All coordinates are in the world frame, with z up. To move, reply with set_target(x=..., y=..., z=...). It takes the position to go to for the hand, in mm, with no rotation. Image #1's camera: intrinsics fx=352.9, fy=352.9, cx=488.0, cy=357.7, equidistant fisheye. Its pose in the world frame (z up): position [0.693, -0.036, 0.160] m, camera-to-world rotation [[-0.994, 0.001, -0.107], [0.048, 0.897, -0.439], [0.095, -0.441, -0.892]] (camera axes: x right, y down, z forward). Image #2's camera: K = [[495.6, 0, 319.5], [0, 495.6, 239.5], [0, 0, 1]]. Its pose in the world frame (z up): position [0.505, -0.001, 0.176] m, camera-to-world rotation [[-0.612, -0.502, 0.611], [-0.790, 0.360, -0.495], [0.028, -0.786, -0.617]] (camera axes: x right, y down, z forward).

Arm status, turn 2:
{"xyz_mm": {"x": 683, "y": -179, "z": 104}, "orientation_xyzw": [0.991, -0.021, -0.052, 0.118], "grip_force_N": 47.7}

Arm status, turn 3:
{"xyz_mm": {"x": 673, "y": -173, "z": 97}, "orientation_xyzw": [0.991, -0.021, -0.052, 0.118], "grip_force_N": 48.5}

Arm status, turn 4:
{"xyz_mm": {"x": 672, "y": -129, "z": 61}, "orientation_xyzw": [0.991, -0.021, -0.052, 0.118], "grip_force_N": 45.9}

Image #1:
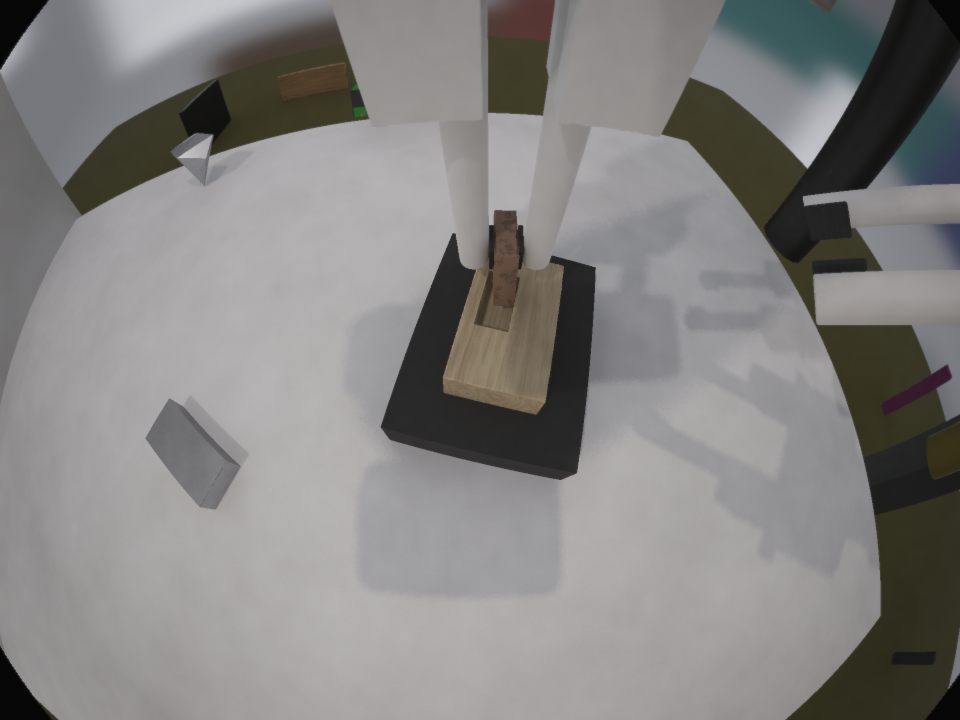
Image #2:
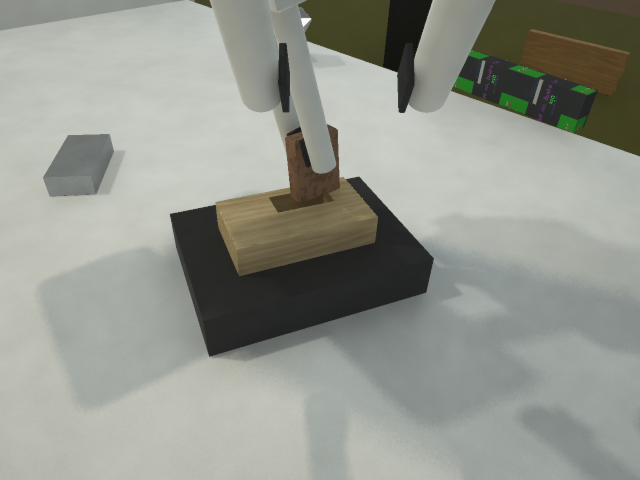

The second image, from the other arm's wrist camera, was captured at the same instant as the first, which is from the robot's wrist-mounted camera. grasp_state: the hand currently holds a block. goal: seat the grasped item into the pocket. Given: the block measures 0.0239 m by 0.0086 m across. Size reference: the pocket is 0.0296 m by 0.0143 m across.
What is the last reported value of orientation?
[0.991, -0.021, -0.052, 0.118]
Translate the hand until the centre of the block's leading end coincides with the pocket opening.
set_target(x=674, y=-122, z=59)
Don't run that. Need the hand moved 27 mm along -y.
set_target(x=672, y=-156, z=61)
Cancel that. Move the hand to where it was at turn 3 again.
set_target(x=673, y=-173, z=97)
